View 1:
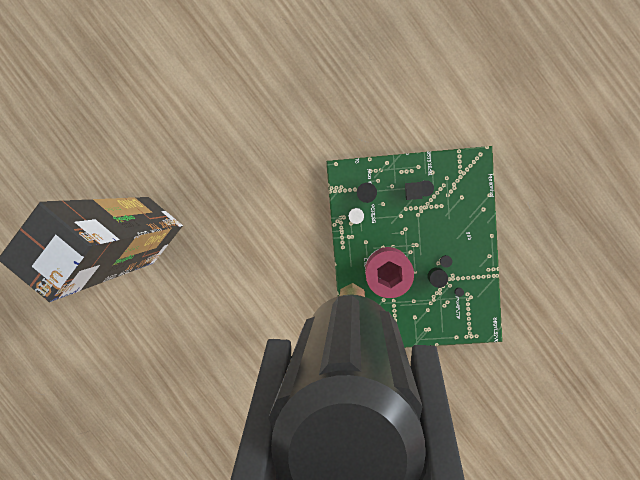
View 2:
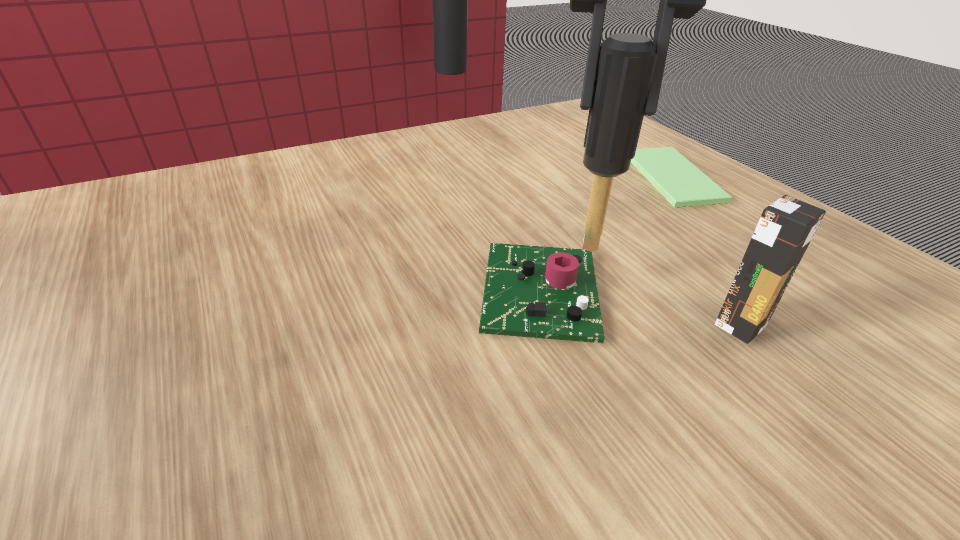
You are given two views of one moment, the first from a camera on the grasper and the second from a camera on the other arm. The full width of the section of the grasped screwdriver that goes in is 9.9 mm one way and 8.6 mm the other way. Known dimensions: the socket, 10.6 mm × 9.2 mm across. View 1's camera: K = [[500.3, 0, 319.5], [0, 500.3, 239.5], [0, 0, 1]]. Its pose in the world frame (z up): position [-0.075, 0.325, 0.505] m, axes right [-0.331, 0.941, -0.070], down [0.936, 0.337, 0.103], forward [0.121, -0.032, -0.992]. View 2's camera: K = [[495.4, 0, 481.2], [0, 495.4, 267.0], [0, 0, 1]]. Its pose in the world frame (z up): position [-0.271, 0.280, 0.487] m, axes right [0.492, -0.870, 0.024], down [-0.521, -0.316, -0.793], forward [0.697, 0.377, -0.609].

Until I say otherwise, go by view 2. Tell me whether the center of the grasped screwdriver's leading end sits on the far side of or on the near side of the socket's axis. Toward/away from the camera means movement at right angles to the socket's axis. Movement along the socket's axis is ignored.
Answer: Far side

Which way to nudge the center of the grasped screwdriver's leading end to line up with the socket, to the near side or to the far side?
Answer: Near side

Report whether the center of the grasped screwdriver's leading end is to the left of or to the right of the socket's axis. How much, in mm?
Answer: 13.6 mm right
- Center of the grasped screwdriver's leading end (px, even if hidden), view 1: (352, 295)
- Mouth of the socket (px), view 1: (389, 274)
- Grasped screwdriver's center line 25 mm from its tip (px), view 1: (351, 312)
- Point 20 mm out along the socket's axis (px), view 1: (393, 284)
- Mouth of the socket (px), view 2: (563, 261)
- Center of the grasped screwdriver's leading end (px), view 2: (590, 247)
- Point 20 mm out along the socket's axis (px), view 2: (567, 232)
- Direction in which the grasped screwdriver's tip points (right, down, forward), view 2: [-0.02, 0.79, 0.61]
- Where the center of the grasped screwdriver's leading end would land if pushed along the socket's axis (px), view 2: (588, 258)
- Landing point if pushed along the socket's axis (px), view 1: (352, 291)

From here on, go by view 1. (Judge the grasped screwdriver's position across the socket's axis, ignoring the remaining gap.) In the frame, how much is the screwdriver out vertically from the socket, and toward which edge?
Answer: 6.7 mm, toward the bottom edge

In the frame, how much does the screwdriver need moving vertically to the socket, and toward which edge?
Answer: 6.7 mm, toward the top edge

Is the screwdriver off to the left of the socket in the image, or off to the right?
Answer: It's off to the left.

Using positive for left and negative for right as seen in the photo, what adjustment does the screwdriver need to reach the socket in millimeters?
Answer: -14.1 mm
